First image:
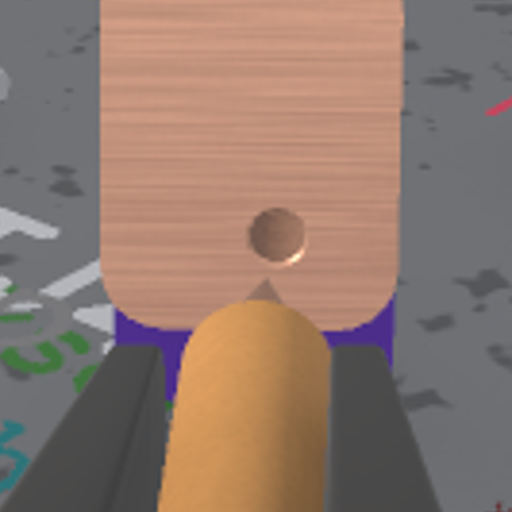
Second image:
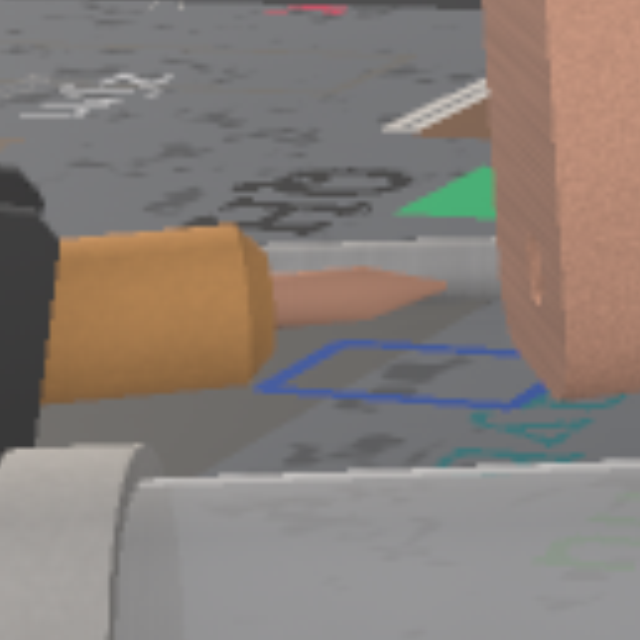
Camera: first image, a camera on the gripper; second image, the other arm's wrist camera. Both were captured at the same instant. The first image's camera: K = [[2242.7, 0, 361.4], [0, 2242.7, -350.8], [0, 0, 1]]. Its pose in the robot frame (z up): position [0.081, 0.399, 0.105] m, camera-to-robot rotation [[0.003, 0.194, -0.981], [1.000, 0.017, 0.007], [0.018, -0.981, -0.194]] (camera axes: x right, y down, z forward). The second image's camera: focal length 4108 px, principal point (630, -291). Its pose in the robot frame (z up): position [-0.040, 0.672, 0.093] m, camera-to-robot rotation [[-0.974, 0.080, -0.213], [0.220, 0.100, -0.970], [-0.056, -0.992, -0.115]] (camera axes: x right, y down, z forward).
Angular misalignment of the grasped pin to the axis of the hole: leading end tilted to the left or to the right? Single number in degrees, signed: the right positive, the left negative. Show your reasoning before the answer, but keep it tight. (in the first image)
Leading end at (265, 282)
30 mm back along its center line: (246, 486)
If it were straight, that would be at (248, 493)
The difference has a component of 2.1 px to the left
At about 15.0 px/mm, that's 2.1 / 15.0 = 0.1 mm
Its rear end leans asin(0.1 / 30) = 0° that way
Answer: 0
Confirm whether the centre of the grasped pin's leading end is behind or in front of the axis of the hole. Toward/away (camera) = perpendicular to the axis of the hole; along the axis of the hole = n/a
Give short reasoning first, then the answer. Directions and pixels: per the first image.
The first image: leading end at (265, 282), hole at (276, 237)
The second image: leading end at (445, 285), hole at (534, 267)
Let g be the gap along the axis, d the offset away from the first image's camera, and s the offset to the right in the first image
s ≈ -0.6 mm
In the first image it looks 3.5 mm out along the axis: 0.44 g + 0.9 d = 3.5
In the second image it looks 6.3 mm out along the axis: 0.98 g + 0.06 d - 0.17 s = 6.3
Solving: g = 6.3 mm, d = 0.8 mm
Answer: Behind
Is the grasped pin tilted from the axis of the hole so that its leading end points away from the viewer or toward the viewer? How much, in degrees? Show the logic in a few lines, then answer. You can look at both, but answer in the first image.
If it were straight, the grasped pin would be seen about 27° from end-on
It's seen about 26° from end-on
Its rear end leans 27 - 26 = 1° toward the viewer, so its leading end points away from the viewer
Answer: Away, 1 deg
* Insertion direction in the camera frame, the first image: [0.00, -0.19, 0.98]
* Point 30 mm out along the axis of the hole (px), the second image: (106, 314)
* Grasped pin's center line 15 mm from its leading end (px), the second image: (232, 305)
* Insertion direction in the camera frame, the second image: [0.97, -0.08, 0.21]
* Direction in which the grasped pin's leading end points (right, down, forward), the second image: [0.98, -0.06, 0.21]
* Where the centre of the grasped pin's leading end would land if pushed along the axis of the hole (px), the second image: (533, 276)
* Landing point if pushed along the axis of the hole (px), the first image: (268, 246)
